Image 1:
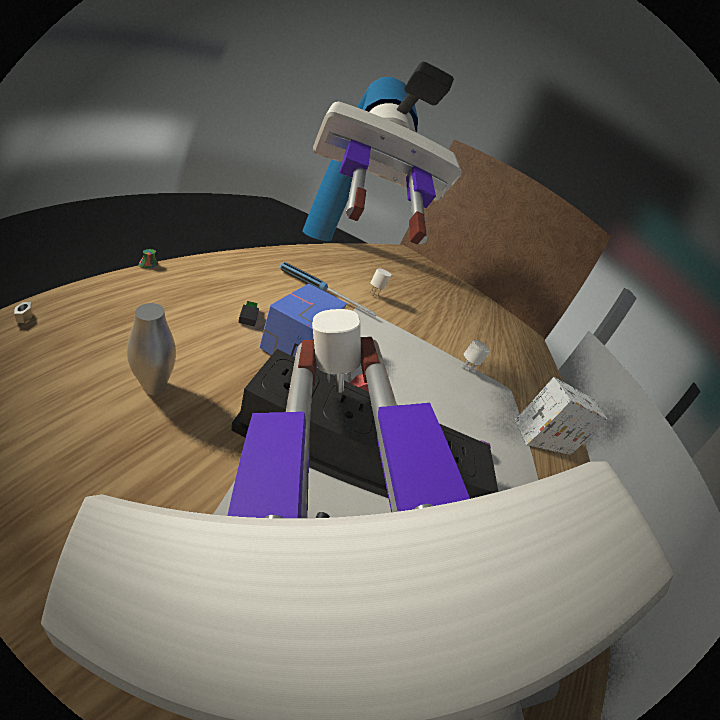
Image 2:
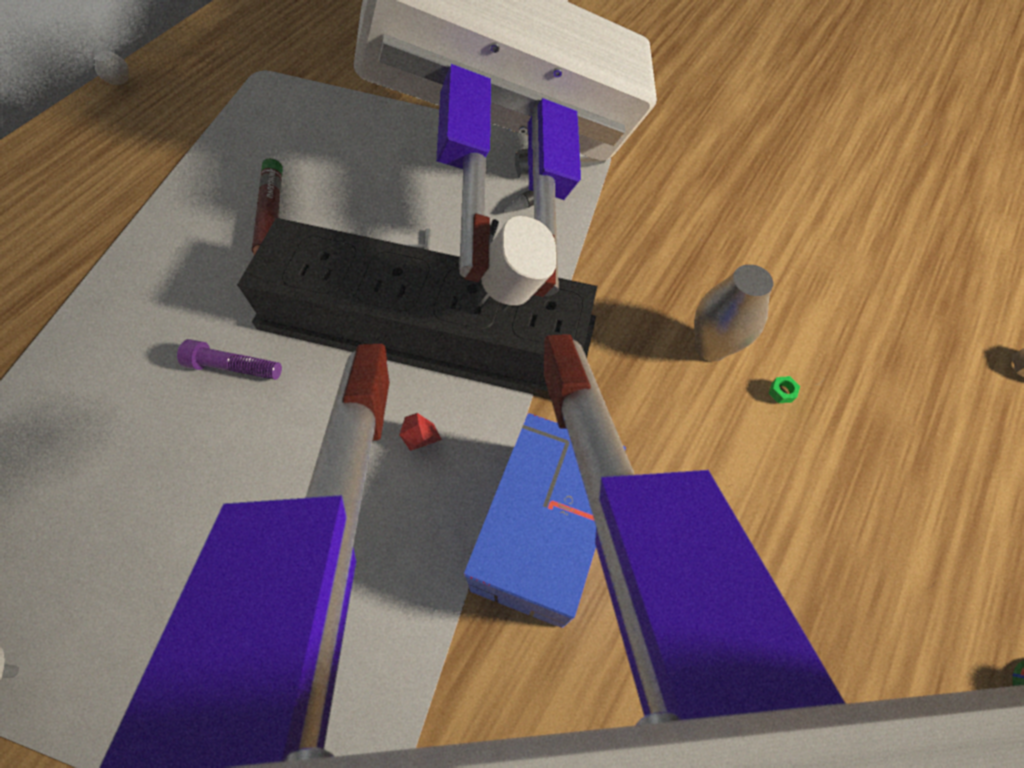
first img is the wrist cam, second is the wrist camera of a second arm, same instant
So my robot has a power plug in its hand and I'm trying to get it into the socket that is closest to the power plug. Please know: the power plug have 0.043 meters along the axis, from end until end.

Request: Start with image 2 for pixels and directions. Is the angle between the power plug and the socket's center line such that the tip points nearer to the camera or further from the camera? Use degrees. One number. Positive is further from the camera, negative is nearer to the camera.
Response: +7
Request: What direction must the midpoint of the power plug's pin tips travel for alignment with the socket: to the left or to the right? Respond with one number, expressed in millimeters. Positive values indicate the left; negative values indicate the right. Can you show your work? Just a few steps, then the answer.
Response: Tip at [491, 293], socket at [469, 297]
Gap along the axis ≈ 11.1 mm
Pushed straight in, it lands at [492, 307]
Its miss has a component of 21.9 px to the right
Scale that way ≈ 1.99 px/mm
Offset = 21.9 / 1.99 = 11.0 mm
=> +11.0
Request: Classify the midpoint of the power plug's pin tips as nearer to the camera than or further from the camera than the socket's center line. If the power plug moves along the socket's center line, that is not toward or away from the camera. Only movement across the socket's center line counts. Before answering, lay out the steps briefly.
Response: Image 2: tip at [491, 293], socket at [469, 297]
Image 1: tip at [339, 384], socket at [350, 408]
Let g be the gap along the axis, d the offset away from image 2's camera, and s the offset to the right in image 2
s ≈ 11.0 mm
In image 2 it looks 0.8 mm out along the axis: 0.59 g + 0.81 d - 0.03 s = 0.8
In image 1 it looks 8.9 mm out along the axis: 0.74 g - 0.59 d - 0.3 s = 8.9
Solving: g = 11.1 mm, d = -6.7 mm
=> Nearer
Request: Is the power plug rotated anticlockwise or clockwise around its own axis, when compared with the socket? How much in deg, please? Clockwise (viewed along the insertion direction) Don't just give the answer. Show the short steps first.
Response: Across its tip, its midline runs from [477, 290] to [505, 296]
Matched to the socket, that would run from [478, 287] to [504, 300]
So it's rolled about 16° anticlockwise
=> 16 deg anticlockwise
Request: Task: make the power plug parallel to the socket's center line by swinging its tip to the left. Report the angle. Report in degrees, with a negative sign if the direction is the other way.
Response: -23
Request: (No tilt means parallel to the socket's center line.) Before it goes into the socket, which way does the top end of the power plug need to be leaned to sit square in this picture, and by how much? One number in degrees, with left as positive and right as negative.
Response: 23°
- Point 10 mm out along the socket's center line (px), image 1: [357, 397]
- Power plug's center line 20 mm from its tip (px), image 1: [338, 356]
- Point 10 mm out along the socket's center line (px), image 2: [468, 285]
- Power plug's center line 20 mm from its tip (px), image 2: [508, 273]
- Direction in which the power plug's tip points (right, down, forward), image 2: [-0.41, 0.33, 0.85]
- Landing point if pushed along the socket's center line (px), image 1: [333, 397]
